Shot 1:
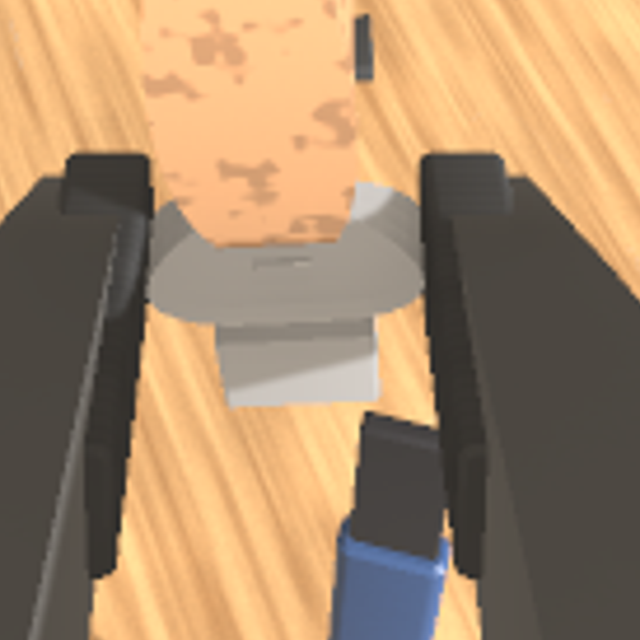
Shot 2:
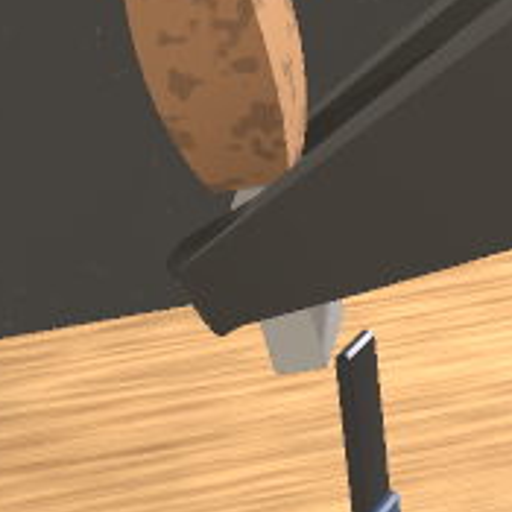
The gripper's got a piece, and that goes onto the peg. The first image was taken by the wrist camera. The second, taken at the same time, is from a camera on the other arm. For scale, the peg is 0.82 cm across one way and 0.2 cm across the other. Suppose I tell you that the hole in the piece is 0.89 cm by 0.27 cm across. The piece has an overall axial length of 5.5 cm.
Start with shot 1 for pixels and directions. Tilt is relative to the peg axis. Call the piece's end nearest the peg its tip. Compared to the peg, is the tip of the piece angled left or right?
Right.

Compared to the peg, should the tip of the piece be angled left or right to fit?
Left.

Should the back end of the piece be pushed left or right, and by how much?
Right, 7°

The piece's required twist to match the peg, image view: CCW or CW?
CW

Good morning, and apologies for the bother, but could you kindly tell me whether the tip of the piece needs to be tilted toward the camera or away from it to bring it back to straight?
Away

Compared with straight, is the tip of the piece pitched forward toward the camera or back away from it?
The tip is pitched forward toward the camera.

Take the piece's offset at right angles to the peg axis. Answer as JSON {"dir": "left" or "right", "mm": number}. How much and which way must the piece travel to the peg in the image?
{"dir": "right", "mm": 9.2}

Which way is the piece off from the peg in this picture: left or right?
left

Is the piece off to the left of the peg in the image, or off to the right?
It's off to the left.

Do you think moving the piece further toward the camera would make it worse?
No
